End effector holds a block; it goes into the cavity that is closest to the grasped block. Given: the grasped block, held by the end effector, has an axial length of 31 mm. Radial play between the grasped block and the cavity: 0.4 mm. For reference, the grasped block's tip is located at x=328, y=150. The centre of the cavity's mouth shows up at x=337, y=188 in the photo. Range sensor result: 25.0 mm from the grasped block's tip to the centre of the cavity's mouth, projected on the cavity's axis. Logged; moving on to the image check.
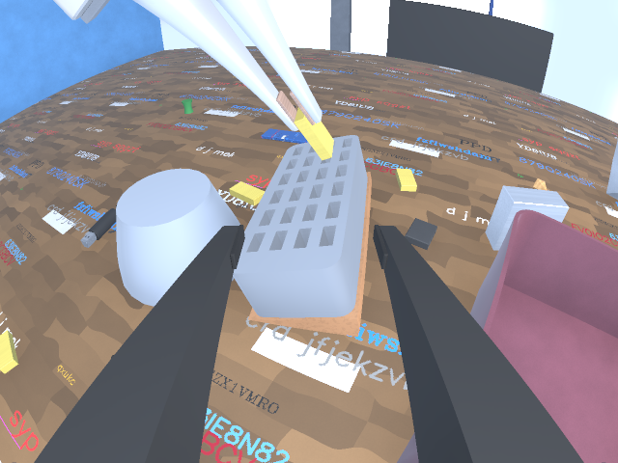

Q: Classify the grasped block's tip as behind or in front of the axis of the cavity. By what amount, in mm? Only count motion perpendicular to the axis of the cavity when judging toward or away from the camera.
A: behind, 2.9 mm

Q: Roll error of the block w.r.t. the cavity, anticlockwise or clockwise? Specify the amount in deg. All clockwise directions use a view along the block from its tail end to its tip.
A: clockwise, 3.7 degrees

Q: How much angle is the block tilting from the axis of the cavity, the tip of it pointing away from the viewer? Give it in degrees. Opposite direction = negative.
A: +12.3

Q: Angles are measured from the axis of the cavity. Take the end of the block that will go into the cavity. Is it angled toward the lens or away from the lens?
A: Away from the lens

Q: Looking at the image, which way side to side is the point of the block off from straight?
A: Right

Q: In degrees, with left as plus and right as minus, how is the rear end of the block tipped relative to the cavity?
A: +15.8°
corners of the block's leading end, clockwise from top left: x=324, y=143, x=334, y=140, x=332, y=157, x=322, y=160
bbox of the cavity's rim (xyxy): [330, 180, 344, 196]
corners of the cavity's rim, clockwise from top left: x=333, y=182, x=344, y=180, x=342, y=194, x=330, y=196
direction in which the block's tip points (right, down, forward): [0.51, 0.52, 0.69]
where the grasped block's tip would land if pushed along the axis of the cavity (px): x=338, y=185
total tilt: 19.9 degrees
